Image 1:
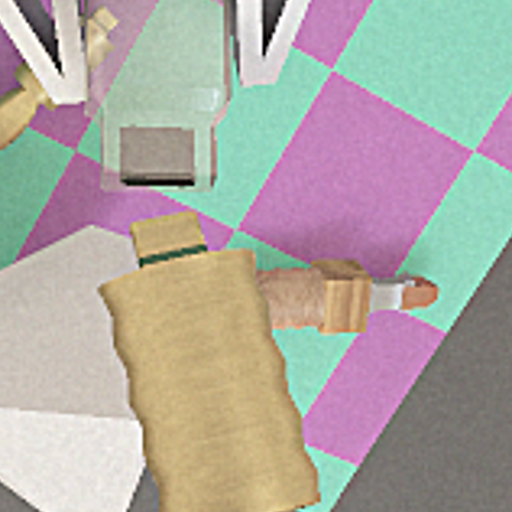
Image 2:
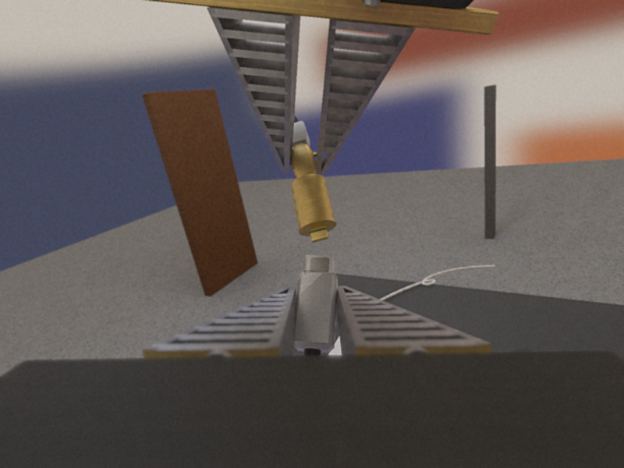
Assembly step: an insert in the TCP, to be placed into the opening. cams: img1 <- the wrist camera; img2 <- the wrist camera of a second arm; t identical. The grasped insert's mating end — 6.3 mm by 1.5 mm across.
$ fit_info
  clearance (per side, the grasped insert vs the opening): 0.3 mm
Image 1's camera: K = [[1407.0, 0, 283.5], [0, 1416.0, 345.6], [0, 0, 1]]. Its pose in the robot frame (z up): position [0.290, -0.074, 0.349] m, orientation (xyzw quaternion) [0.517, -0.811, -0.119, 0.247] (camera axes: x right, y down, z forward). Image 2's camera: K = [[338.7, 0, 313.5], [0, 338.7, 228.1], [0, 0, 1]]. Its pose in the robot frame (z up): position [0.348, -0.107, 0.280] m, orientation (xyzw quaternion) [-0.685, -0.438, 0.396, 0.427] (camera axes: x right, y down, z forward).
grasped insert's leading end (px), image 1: [162, 218]
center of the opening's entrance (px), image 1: [158, 182]
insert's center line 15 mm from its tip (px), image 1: [208, 381]
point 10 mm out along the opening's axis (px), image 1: [159, 288]
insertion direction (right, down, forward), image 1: [-0.03, -0.98, 0.20]
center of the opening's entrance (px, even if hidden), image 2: [320, 258]
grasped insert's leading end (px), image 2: [320, 239]
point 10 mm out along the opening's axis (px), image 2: [322, 235]
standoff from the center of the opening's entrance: 5 mm
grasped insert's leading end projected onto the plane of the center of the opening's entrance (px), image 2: [318, 252]
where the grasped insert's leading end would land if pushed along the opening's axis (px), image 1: [161, 163]

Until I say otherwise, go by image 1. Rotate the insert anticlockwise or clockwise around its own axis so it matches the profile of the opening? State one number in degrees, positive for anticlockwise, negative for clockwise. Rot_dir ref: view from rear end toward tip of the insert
5

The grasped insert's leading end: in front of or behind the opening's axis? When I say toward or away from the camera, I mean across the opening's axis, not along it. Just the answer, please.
in front

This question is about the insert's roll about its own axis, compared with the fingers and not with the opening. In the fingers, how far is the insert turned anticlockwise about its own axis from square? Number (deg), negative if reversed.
-15

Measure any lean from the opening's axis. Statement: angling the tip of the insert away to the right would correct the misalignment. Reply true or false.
true

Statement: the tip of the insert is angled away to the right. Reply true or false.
false

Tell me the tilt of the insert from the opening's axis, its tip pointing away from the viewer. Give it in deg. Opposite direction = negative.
-2

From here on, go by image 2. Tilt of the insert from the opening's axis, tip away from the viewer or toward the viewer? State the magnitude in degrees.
toward, 2 deg
